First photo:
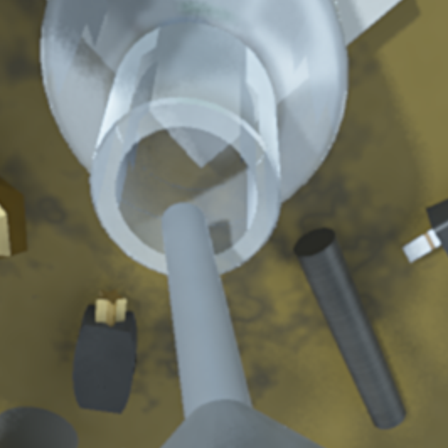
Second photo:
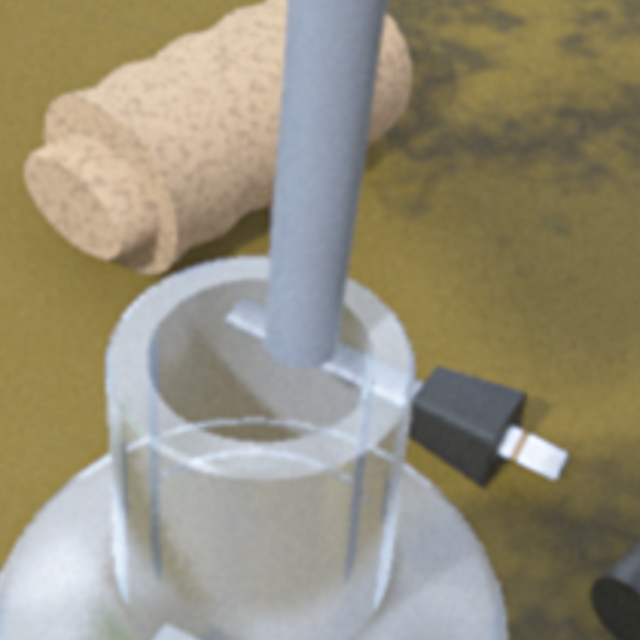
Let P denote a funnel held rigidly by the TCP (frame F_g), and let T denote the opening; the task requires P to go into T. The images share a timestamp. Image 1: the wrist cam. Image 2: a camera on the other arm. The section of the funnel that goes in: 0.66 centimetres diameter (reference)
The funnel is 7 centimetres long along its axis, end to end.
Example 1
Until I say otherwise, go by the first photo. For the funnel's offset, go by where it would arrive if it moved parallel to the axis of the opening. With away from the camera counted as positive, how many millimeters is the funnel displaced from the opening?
3 mm
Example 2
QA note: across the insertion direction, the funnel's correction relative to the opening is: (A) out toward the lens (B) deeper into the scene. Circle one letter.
A
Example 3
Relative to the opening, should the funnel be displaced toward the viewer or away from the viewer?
Toward the viewer
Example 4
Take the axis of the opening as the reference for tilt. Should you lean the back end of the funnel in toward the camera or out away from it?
toward
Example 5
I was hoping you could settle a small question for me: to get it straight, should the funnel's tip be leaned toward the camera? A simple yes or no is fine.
No
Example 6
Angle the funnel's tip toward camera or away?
away
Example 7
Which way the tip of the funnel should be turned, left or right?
It should be turned to the right.
